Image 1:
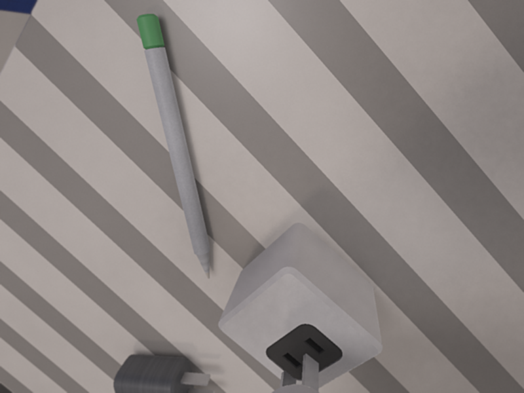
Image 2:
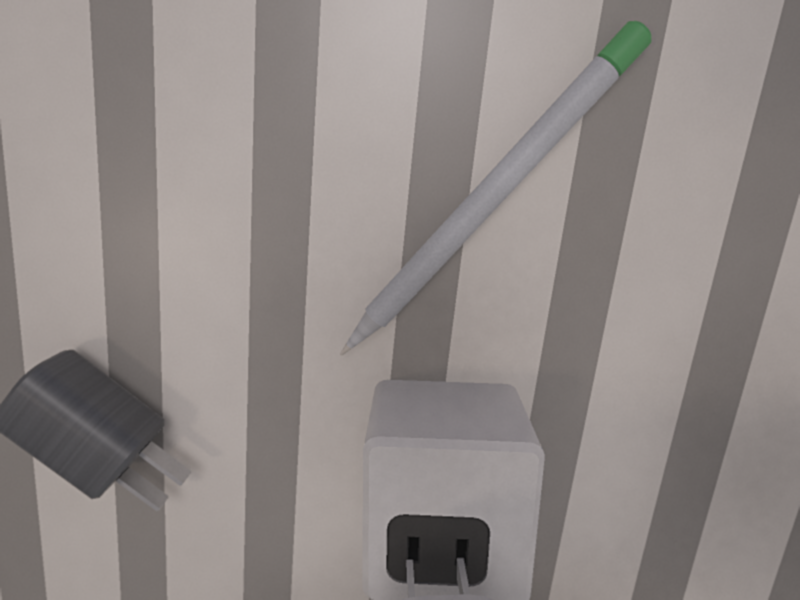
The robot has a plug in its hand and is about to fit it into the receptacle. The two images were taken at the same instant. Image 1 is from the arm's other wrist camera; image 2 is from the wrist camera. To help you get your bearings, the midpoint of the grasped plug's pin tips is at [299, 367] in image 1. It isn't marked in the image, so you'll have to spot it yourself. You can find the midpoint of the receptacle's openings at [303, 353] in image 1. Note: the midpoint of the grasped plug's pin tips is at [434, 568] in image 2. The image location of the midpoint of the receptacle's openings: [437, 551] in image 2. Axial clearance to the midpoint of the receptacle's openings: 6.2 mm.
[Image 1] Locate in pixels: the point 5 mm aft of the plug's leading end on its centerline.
[299, 378]

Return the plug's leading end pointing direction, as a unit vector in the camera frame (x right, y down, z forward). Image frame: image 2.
[-0.01, -0.25, 0.97]

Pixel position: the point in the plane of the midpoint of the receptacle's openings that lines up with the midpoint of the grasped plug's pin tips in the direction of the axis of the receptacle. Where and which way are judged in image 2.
[434, 550]

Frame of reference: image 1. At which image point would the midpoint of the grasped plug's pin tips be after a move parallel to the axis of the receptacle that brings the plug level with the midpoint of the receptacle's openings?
[301, 354]

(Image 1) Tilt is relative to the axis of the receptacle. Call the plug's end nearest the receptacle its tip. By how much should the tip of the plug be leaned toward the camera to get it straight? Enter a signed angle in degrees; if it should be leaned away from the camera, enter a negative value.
3°

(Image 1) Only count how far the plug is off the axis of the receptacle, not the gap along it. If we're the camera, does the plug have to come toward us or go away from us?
toward us

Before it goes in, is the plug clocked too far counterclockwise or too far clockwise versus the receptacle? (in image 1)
counterclockwise

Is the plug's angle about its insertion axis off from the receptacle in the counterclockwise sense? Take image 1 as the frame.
Yes.

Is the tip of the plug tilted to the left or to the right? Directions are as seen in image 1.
The tip is tilted to the left.

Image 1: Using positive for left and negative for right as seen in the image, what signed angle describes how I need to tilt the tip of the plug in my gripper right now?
-2°
